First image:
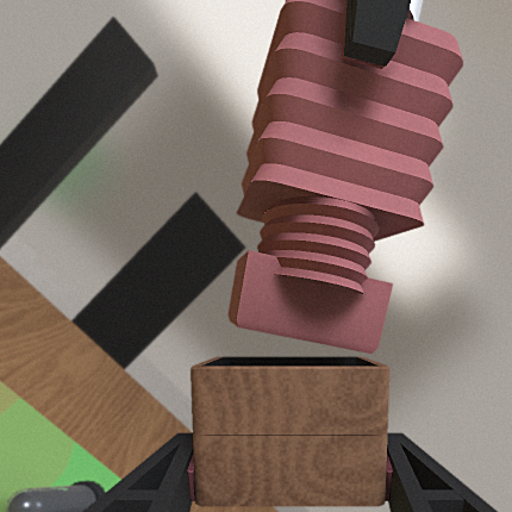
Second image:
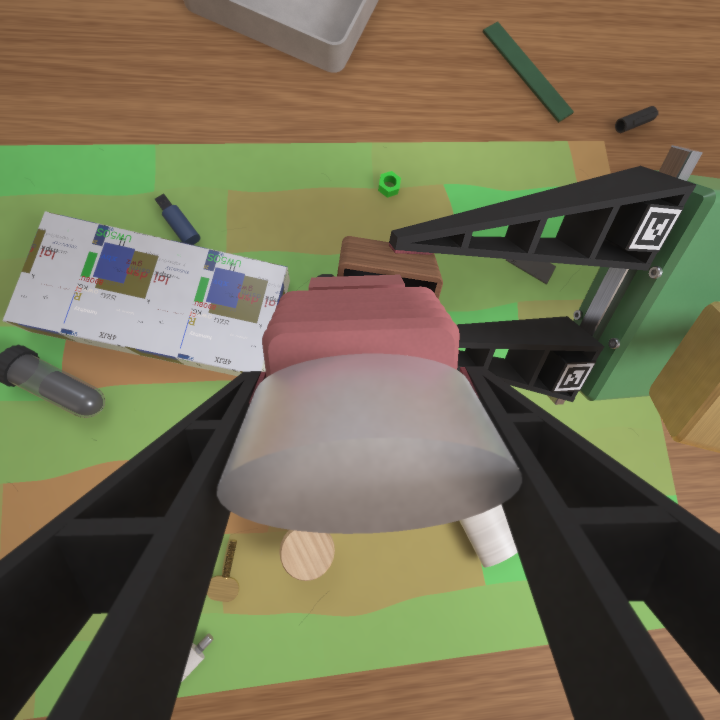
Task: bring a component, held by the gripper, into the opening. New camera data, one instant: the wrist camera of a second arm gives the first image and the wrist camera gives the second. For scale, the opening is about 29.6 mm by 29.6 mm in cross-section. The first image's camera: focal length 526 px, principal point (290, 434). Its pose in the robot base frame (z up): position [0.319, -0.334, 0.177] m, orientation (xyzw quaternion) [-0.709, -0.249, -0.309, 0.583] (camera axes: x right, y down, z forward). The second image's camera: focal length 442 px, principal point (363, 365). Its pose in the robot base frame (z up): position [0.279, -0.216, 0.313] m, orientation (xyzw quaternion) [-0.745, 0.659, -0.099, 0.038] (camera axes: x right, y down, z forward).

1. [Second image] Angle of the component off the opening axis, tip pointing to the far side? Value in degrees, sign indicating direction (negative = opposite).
11.1
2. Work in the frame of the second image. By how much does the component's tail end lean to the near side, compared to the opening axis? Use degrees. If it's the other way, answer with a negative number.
11.1
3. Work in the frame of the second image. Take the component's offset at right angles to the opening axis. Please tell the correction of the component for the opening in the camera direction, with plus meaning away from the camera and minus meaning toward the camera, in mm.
+2.3 mm
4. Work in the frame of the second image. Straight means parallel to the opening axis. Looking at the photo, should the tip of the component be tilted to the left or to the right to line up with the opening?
To the right.
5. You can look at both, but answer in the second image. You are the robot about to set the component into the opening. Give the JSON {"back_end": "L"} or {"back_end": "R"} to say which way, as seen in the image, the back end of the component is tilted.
{"back_end": "R"}
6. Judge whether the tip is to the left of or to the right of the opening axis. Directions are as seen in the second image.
Left
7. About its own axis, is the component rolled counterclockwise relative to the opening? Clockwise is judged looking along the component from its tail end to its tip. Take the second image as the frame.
Yes
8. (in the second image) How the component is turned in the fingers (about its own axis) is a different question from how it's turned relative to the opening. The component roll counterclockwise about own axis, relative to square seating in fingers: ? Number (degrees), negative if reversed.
0.2
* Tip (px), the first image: (294, 336)
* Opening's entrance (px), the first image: (290, 360)
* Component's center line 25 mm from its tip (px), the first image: (319, 210)
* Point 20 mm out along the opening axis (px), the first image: (290, 252)
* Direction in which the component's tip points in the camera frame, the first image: [-0.20, 0.96, 0.21]
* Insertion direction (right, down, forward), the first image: [0.00, 0.98, 0.20]
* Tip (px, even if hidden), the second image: (356, 317)
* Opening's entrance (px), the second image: (382, 316)
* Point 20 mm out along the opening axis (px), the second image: (384, 349)
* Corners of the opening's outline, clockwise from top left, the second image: (344, 268), (437, 282), (416, 358), (333, 347)
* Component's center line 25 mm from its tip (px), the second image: (359, 346)
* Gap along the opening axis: 4.6 mm
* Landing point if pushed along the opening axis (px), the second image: (357, 310)
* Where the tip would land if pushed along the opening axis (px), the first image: (294, 358)
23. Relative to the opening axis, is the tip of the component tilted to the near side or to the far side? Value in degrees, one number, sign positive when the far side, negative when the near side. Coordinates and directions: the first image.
1.3
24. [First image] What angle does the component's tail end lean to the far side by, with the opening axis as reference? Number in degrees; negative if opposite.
-1.3
